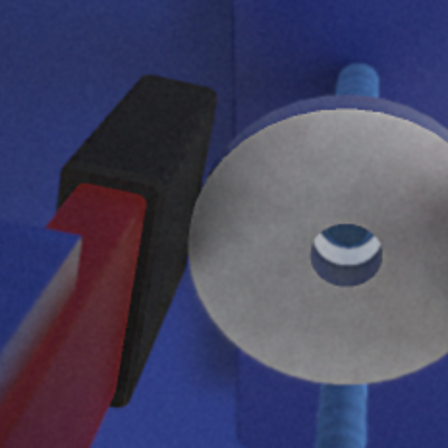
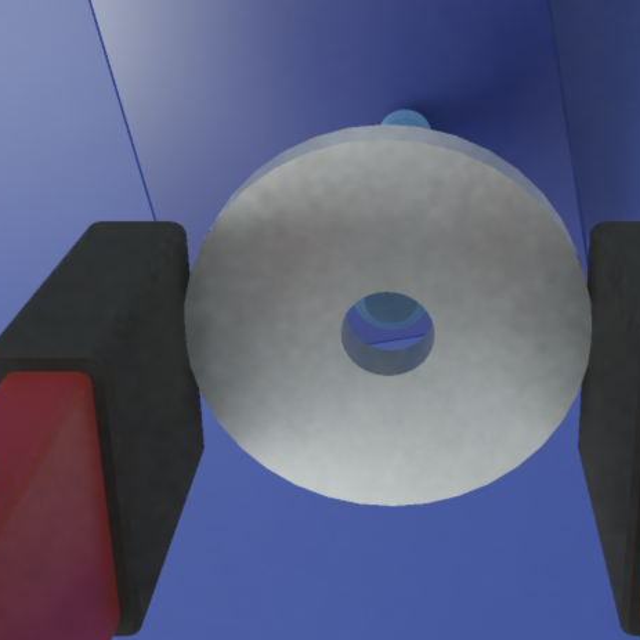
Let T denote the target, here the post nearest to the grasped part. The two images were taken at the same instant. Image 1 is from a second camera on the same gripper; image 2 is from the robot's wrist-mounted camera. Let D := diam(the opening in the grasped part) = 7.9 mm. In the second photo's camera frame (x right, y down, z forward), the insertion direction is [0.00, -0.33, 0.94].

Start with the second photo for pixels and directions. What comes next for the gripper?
It's lined up and straight, so slide it straight on.

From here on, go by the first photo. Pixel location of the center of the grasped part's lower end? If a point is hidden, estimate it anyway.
(347,234)

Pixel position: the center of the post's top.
(348,227)

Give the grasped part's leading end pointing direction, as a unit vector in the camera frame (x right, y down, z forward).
[-0.01, -0.34, 0.94]

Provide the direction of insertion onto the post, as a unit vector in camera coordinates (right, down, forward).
[0.00, -0.33, 0.94]

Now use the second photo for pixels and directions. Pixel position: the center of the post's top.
(390,300)

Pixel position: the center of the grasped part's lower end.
(390,310)

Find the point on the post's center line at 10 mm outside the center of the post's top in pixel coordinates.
(386,355)

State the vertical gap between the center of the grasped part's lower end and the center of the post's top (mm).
1.9 mm

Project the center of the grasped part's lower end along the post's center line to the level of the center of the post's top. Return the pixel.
(390,300)

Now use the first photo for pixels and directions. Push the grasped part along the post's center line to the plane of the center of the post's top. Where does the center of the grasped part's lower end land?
(348,226)
